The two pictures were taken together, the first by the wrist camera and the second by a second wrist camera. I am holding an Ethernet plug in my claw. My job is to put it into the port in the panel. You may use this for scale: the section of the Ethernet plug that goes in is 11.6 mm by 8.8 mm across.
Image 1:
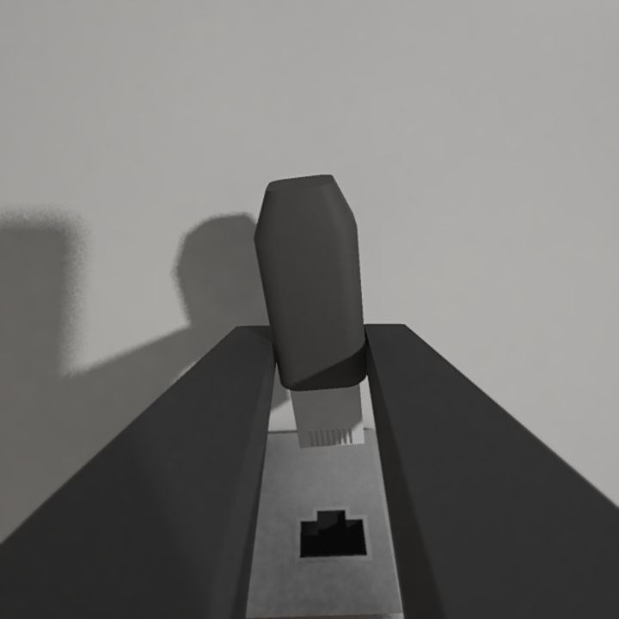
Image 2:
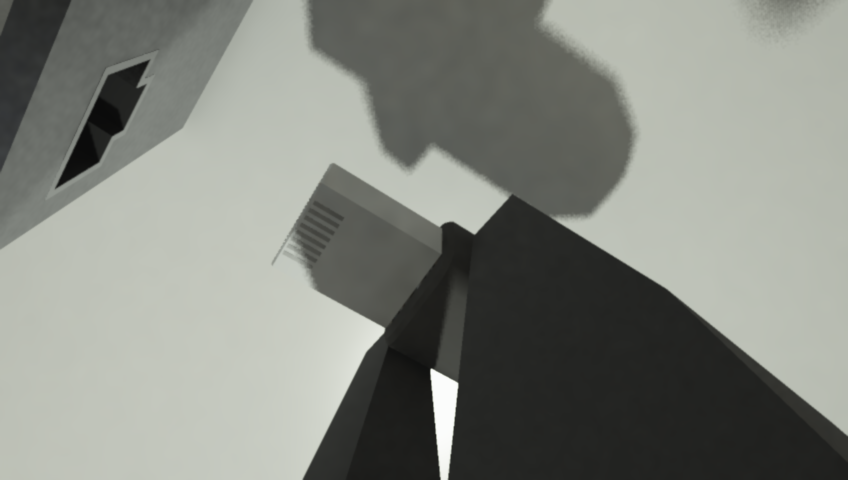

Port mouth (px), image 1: [332, 537]
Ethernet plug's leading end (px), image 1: [331, 433]
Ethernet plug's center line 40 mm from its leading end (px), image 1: [305, 224]
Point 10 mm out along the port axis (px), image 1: [330, 502]
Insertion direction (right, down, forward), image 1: [0.05, 0.89, 0.46]
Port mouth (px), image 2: [102, 123]
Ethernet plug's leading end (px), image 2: [301, 212]
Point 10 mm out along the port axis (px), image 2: [203, 186]
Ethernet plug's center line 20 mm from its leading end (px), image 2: [451, 299]
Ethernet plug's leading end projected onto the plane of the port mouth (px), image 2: [140, 108]
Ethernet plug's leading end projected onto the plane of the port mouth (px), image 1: [334, 502]
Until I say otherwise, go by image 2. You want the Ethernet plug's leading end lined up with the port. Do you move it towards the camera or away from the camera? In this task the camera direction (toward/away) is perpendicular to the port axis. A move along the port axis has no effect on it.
Towards
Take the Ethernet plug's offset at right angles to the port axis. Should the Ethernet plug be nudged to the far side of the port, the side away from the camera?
No
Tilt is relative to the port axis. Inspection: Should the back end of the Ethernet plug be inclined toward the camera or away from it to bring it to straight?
The back end should be inclined 2° away from the camera.
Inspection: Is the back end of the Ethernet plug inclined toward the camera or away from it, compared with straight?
The back end is inclined 2° toward the camera.
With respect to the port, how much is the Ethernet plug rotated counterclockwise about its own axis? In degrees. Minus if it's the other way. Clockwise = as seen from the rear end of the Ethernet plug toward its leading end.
-1
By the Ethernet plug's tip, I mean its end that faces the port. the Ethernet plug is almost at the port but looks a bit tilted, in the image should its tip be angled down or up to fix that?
its tip should be angled up.
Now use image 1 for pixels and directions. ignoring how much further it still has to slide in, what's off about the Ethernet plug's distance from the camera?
it's too far
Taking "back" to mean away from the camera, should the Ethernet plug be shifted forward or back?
forward
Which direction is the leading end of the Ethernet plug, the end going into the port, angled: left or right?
right
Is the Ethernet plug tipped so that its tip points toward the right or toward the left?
Its tip points toward the right.
